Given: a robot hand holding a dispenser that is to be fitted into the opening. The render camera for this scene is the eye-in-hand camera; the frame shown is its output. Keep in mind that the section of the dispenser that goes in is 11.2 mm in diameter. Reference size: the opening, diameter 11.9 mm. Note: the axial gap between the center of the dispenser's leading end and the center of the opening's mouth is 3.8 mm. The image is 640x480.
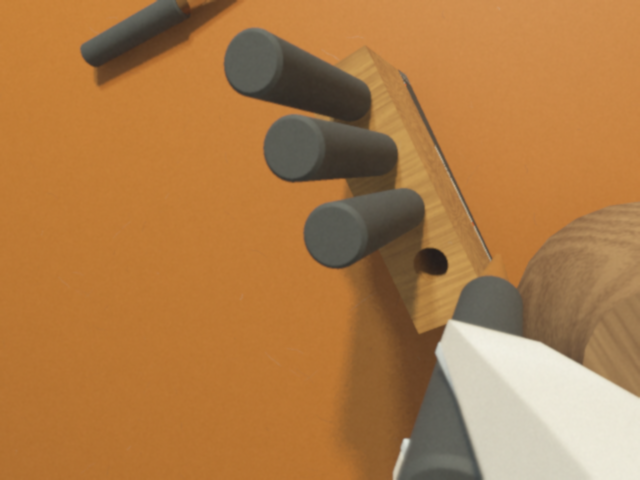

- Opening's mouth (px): (430, 264)
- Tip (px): (498, 256)
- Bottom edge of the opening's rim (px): (430, 281)
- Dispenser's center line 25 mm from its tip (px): (494, 280)
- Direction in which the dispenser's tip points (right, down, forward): [0.36, -0.23, 0.90]
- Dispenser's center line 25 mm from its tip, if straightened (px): (494, 272)
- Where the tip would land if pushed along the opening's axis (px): (498, 254)
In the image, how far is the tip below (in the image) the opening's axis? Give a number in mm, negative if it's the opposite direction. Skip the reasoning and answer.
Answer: -4.8
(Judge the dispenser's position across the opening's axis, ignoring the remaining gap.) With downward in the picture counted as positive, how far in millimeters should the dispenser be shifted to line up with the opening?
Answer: +4.8 mm
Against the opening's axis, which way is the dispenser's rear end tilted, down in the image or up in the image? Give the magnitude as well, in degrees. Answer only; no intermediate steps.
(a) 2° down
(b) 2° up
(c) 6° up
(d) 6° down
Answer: d
